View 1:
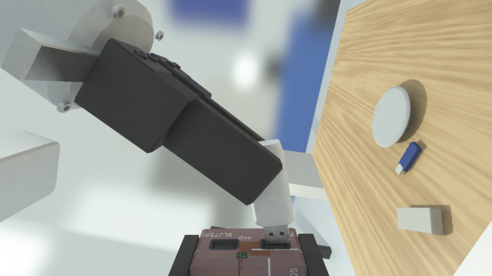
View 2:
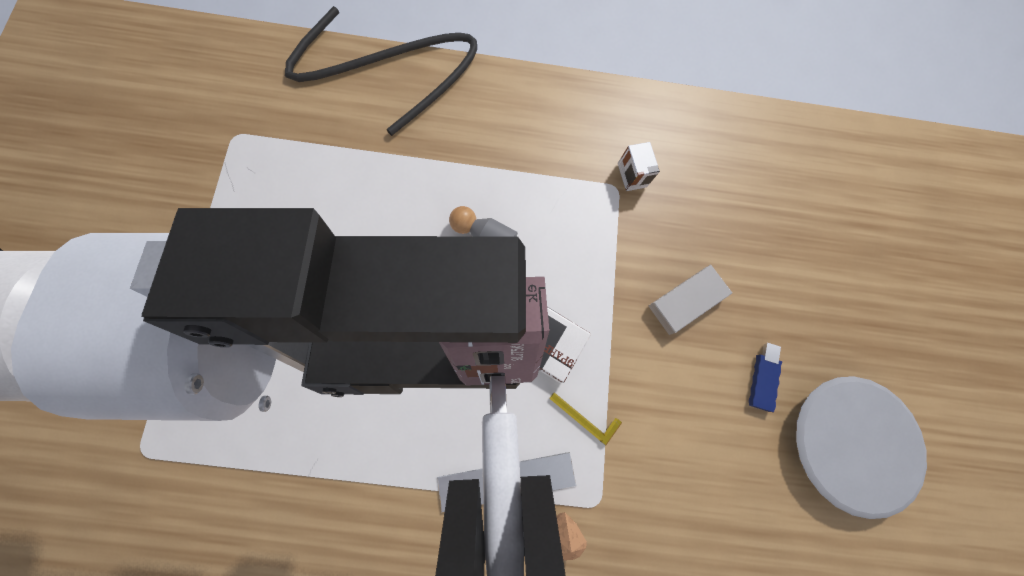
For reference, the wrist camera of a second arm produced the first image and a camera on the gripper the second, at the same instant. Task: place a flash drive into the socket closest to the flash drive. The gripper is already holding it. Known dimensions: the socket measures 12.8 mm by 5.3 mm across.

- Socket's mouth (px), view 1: (274, 243)
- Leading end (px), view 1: (278, 240)
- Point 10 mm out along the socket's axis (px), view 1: (274, 226)
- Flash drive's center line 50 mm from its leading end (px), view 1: (261, 147)
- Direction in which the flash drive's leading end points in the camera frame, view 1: [0.19, 0.96, 0.21]
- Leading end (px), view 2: (497, 381)
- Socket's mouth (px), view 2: (493, 377)
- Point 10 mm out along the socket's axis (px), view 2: (494, 410)
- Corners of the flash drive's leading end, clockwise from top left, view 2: (490, 375), (505, 375), (502, 387), (489, 387)
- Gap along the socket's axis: 0.0009 m
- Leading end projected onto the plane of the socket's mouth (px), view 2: (496, 378)
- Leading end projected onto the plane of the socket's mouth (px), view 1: (278, 242)
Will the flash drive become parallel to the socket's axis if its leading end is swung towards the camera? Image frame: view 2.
Yes
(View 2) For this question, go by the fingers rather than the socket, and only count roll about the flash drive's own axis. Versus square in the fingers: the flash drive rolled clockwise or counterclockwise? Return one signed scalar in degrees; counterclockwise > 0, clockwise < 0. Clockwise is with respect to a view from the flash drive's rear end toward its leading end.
-6
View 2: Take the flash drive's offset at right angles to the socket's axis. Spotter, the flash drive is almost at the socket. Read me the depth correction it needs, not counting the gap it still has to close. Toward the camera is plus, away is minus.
+1.8 mm
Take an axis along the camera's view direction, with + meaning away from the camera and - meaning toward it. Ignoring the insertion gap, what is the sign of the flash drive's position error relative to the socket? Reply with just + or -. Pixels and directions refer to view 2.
+
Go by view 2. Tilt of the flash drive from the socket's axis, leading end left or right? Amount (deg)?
0°
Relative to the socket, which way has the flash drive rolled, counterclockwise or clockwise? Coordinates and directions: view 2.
Clockwise
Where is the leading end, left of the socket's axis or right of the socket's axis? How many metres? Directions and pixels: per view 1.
Right, 0.0017 m
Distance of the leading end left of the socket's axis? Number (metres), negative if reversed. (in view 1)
-0.0017
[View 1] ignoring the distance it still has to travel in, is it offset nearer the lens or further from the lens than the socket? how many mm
further from the lens, 1.3 mm
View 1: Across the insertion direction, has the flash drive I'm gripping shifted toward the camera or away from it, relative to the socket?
It has shifted away from the camera.
